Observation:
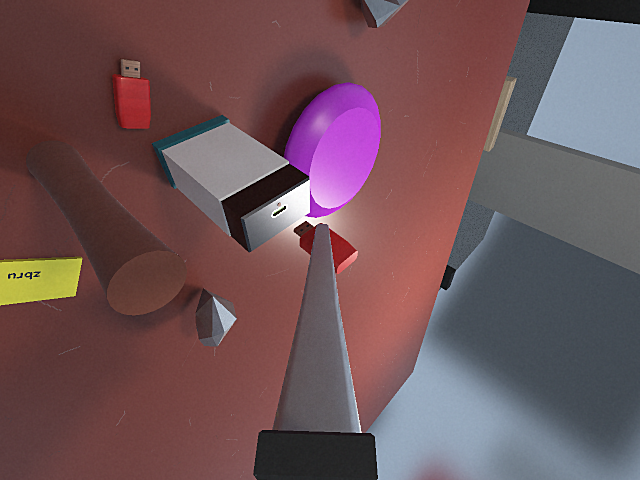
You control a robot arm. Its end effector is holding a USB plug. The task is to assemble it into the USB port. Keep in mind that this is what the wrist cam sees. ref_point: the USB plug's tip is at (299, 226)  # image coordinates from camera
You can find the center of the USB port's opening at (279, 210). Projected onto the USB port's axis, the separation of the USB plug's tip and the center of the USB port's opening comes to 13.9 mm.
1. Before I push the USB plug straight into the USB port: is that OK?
Yes. It's lined up and straight, so push it straight in.
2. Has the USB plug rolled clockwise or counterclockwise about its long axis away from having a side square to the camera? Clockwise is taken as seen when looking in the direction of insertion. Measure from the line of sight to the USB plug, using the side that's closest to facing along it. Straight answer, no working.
Clockwise
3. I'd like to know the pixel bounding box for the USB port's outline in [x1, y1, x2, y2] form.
[272, 205, 286, 216]
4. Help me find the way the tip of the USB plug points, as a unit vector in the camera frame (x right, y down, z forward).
[-0.71, -0.54, 0.46]
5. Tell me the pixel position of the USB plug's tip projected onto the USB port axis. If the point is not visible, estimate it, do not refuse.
(299, 226)
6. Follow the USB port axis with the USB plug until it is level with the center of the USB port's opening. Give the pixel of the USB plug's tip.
(279, 210)
